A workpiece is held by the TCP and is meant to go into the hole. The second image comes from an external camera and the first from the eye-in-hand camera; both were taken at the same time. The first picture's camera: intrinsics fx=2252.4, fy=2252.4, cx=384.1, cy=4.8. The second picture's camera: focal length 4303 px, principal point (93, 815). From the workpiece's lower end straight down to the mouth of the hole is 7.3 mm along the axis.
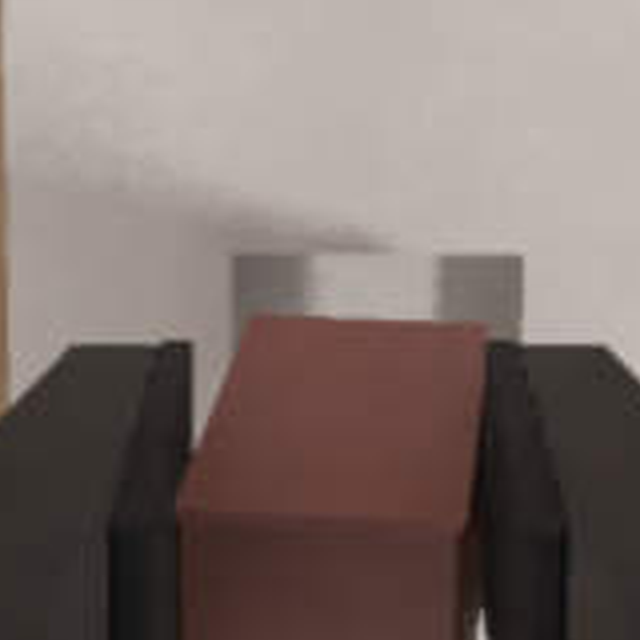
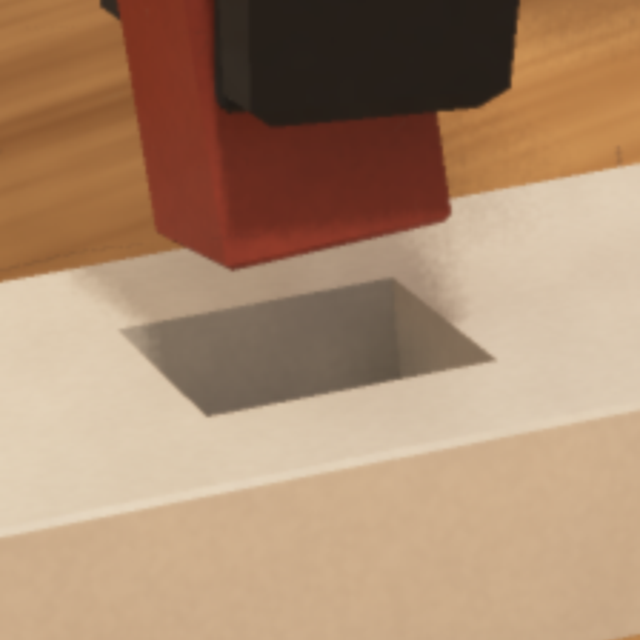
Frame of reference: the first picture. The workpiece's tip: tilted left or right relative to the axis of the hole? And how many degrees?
Right, 7°
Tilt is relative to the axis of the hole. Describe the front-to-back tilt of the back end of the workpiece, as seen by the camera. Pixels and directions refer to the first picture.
Leaning away from the camera
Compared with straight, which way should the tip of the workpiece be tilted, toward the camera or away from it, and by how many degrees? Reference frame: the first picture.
Away from the camera, 2°
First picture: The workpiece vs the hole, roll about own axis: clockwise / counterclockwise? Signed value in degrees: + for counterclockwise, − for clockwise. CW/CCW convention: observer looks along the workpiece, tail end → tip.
+1
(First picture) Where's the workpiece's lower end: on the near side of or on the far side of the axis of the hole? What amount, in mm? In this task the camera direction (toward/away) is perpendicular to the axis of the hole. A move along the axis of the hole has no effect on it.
Near side, 1 mm
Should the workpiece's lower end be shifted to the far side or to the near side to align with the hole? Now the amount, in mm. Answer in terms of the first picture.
Far side, 1 mm
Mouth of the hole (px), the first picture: (375, 393)
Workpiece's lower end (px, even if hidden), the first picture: (370, 427)
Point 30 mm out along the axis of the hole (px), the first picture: (388, 612)
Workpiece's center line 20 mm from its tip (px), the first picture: (333, 587)
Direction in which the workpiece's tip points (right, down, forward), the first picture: [0.09, -0.25, 0.96]
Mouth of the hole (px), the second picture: (303, 344)
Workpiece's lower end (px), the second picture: (302, 230)
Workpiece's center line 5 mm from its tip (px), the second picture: (290, 152)
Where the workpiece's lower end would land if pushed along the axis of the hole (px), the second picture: (311, 340)
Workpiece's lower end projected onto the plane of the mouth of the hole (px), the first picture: (368, 383)
